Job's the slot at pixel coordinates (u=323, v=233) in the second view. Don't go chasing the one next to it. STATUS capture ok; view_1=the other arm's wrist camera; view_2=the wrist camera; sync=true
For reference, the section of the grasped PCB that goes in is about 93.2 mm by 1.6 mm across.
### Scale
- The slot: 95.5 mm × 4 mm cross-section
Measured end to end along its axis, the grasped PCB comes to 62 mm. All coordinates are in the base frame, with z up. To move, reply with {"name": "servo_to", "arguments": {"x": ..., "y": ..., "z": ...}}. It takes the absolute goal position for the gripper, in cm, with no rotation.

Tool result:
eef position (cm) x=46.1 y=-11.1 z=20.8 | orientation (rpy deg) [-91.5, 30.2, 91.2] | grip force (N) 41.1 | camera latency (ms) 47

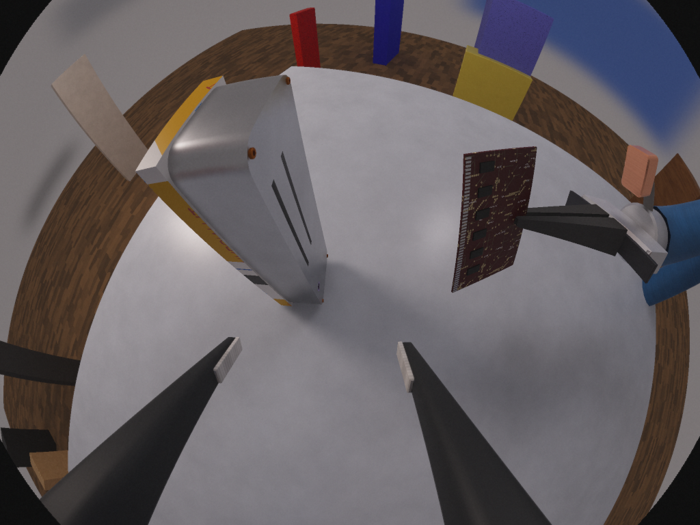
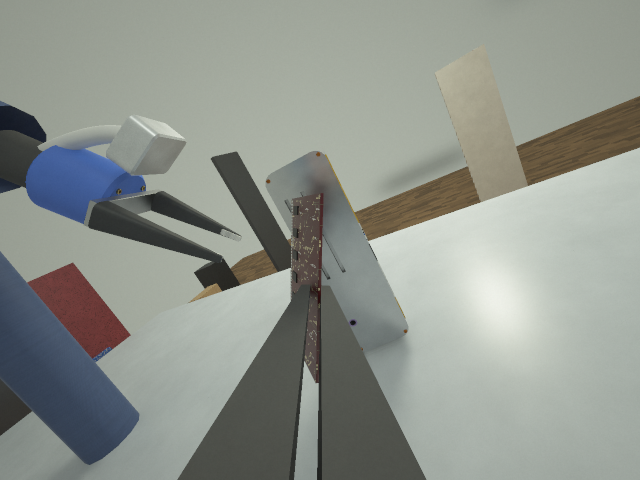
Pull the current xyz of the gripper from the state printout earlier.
x=46.1 y=-11.1 z=20.8
